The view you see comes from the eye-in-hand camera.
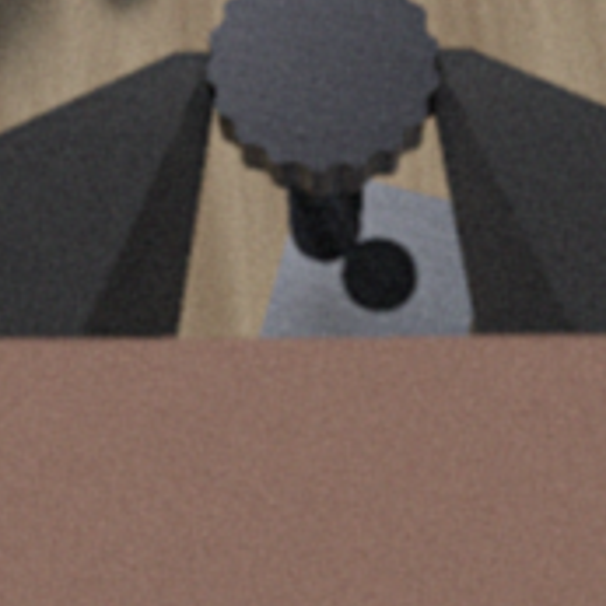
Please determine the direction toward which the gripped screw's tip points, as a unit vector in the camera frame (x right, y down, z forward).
[0.04, 0.49, 0.87]
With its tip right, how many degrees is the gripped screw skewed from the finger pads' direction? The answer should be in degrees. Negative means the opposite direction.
0
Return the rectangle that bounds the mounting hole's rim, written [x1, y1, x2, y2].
[340, 236, 418, 313]
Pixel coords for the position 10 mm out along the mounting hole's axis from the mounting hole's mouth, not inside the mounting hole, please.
[382, 248]
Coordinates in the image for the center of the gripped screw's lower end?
[325, 229]
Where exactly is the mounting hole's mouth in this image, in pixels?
[379, 274]
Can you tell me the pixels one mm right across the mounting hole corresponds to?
8.6
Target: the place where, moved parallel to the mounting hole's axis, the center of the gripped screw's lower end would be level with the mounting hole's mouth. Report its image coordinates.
[326, 273]
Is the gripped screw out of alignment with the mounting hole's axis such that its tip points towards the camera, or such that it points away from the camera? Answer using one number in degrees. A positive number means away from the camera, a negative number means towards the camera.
0
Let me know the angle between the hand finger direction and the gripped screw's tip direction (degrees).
40 deg
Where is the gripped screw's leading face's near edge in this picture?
[323, 264]
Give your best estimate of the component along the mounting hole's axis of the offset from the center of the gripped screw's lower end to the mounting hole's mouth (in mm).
16.5 mm
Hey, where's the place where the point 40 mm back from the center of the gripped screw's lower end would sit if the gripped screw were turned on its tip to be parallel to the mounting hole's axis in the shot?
[323, 81]
